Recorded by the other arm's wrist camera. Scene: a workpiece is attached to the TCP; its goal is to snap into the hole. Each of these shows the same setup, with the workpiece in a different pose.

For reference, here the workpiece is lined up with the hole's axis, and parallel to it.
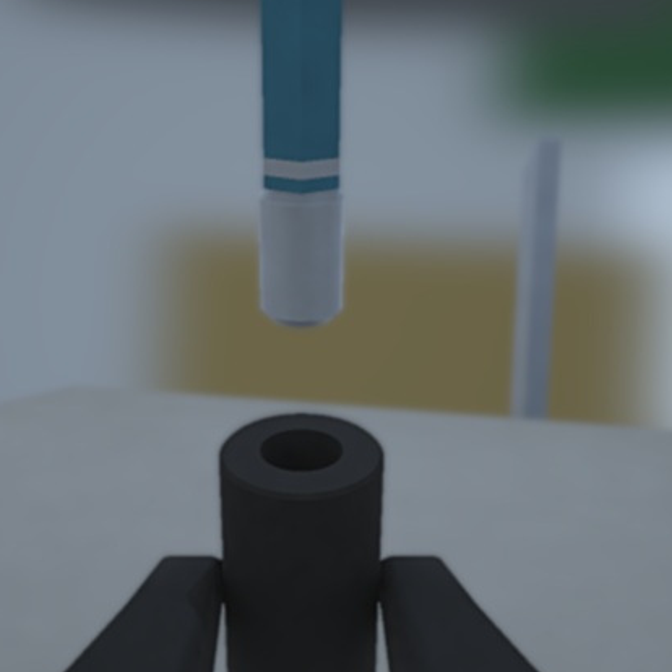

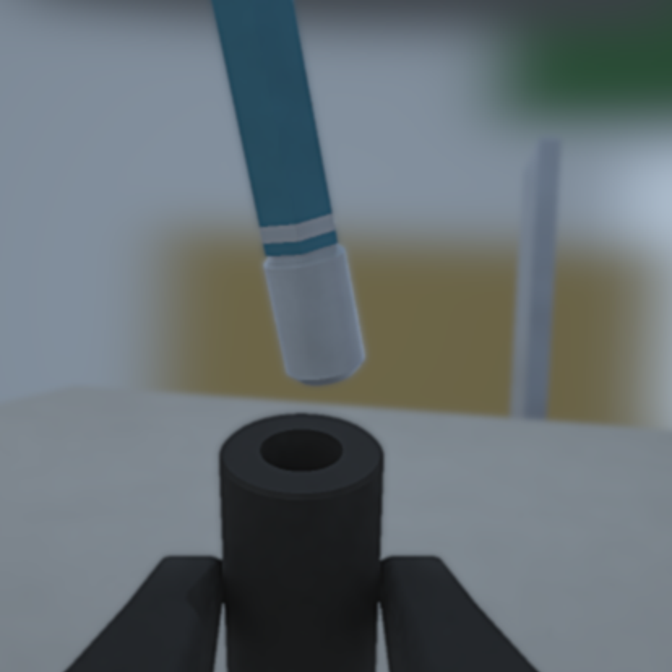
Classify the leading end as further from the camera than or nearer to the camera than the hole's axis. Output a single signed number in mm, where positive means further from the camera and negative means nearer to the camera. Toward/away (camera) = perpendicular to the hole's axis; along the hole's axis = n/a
-1.3
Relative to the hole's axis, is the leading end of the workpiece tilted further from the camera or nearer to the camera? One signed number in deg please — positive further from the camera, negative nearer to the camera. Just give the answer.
-4
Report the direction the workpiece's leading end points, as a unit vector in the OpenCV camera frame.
[0.19, 0.94, 0.27]
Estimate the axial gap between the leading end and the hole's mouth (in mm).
8.2 mm

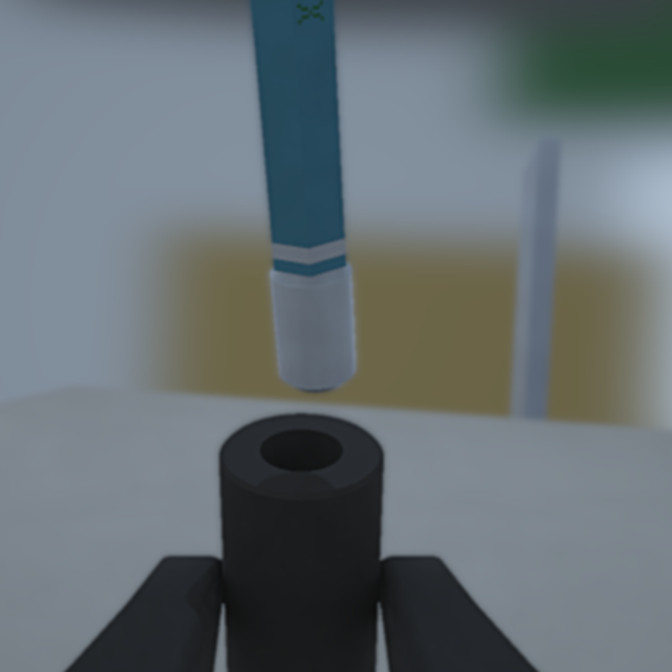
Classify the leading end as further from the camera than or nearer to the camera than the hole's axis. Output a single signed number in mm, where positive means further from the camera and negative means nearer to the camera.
+1.5
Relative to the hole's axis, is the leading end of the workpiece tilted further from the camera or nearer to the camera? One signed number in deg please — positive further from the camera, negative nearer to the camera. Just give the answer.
+5
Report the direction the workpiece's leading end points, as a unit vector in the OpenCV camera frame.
[0.07, 0.90, 0.43]
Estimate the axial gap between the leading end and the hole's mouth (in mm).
6.5 mm

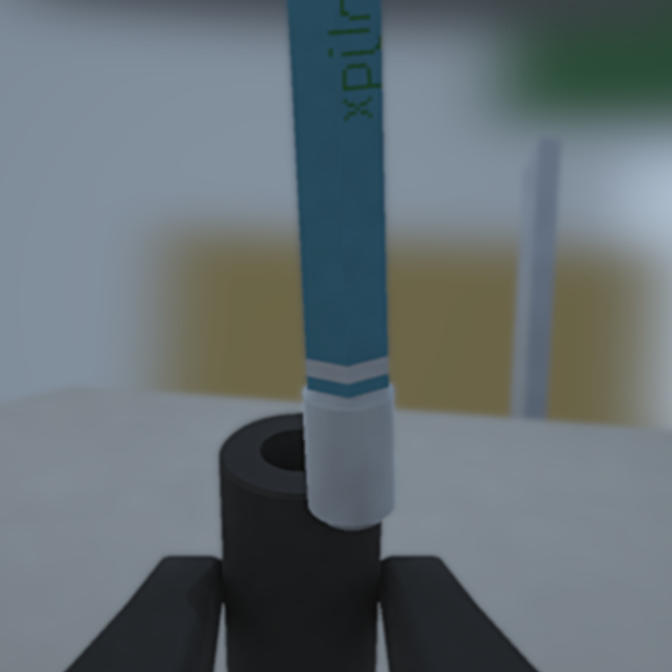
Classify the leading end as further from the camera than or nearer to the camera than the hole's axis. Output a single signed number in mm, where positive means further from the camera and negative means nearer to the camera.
-10.2
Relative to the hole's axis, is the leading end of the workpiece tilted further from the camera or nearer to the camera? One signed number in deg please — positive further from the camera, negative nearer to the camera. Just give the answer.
-2
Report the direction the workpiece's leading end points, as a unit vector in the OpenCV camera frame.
[0.05, 0.95, 0.32]
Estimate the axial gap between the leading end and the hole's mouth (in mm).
0.3 mm

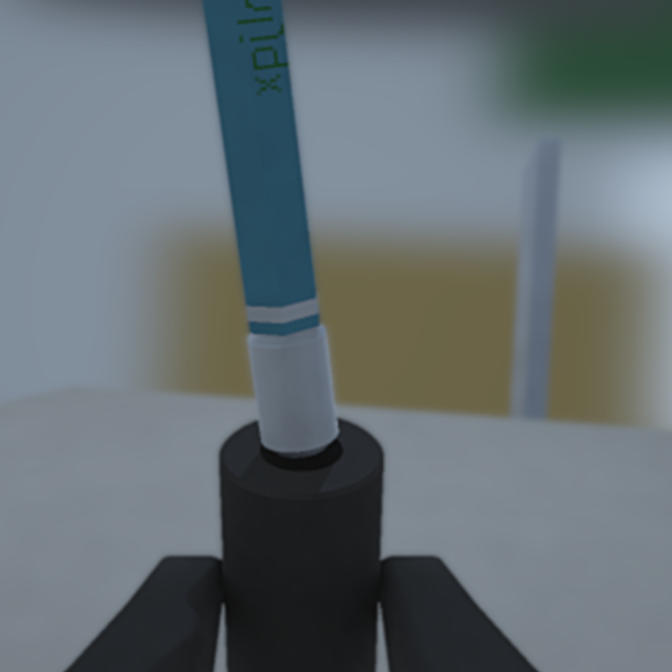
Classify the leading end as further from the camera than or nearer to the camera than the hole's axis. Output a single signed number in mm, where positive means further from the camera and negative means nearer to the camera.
0.0
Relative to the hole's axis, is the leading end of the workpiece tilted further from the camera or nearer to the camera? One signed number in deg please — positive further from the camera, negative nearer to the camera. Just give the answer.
-5
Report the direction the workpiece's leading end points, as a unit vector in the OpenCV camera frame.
[0.12, 0.96, 0.27]
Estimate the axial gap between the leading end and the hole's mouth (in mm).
0.5 mm

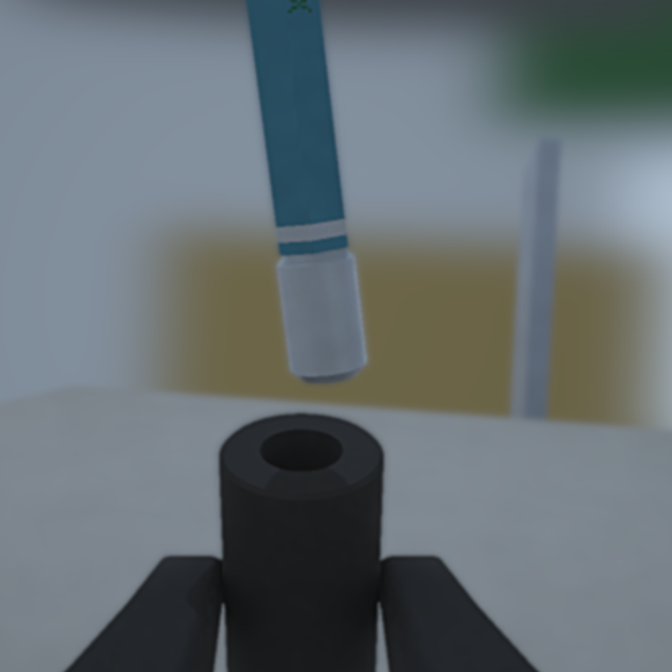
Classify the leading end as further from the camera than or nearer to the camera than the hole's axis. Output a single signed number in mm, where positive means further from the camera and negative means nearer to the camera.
+1.9
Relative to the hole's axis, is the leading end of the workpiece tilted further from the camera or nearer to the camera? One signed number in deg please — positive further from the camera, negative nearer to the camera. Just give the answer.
-11
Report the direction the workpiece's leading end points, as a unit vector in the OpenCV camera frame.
[0.13, 0.98, 0.16]
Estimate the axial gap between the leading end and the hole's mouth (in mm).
6.5 mm

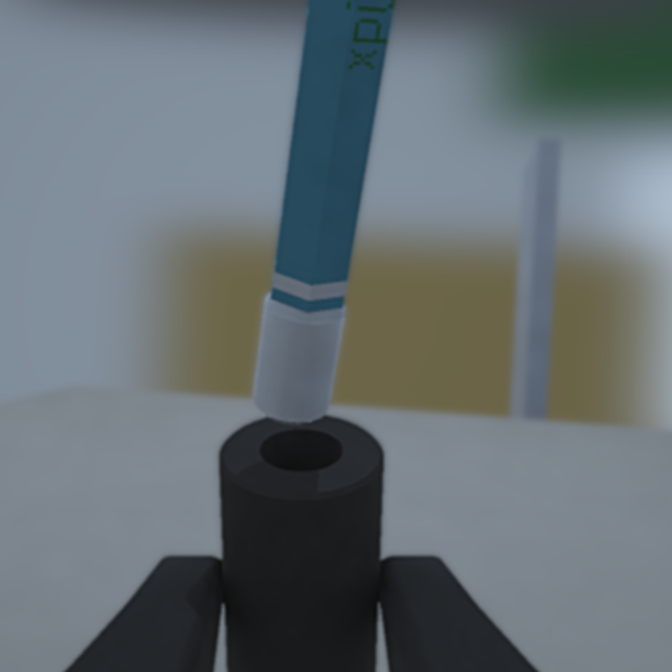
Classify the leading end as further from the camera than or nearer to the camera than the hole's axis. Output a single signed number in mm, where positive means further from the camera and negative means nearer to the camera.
+0.7
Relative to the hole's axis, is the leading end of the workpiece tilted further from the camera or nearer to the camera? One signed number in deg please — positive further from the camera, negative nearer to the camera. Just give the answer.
+5
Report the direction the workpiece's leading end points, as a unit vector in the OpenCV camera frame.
[-0.13, 0.89, 0.43]
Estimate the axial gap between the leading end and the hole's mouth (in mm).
3.7 mm

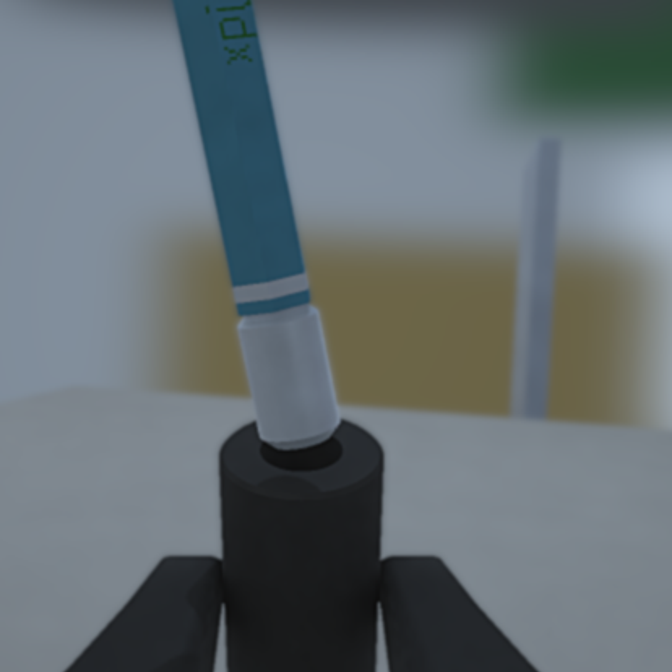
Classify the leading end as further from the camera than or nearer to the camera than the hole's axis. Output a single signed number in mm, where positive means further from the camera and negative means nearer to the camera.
-4.1
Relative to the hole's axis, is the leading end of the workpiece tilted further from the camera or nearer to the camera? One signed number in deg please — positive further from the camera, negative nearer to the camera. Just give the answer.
-13
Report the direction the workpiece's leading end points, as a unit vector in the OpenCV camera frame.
[0.19, 0.97, 0.12]
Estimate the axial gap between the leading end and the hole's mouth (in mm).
3.4 mm
